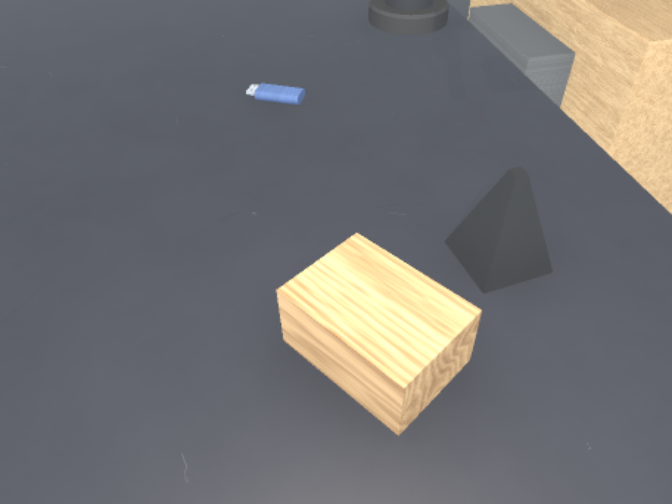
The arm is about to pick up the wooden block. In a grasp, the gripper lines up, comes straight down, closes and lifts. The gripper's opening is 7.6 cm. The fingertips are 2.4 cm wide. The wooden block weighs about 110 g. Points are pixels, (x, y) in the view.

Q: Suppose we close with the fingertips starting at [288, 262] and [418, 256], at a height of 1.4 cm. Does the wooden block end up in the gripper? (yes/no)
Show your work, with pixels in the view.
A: Way in: clear.
The fingers overlap it by 2.6 cm from their tips.
They meet a corner or a slope.
That's too steep for friction to hold.
Answer: no
